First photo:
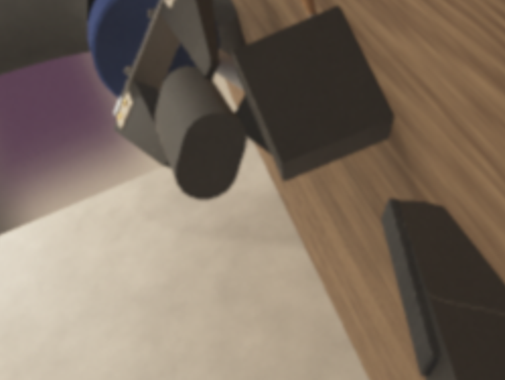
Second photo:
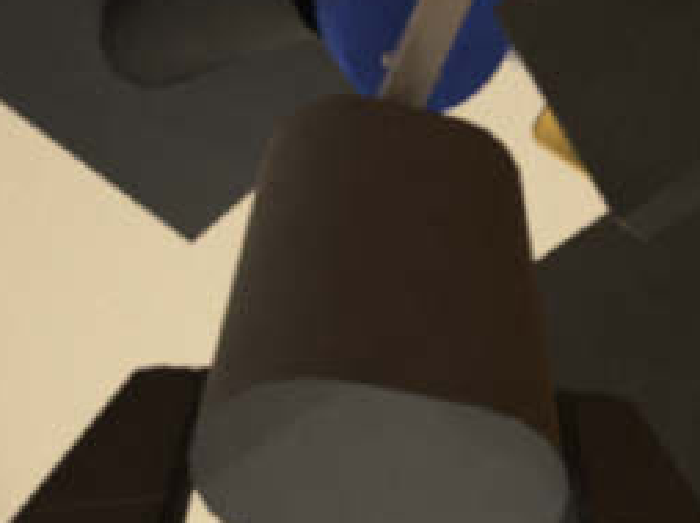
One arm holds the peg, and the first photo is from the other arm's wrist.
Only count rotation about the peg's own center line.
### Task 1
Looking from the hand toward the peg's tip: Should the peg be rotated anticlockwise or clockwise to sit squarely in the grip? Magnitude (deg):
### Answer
anticlockwise, 10°

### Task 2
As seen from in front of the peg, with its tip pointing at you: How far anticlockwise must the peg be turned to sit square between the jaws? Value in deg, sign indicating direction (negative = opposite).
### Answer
-10

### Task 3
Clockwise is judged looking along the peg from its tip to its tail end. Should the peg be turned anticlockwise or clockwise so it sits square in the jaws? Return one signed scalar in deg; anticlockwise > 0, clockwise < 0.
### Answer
-10

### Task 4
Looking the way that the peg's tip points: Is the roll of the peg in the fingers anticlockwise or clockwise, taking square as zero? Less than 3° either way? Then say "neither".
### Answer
clockwise
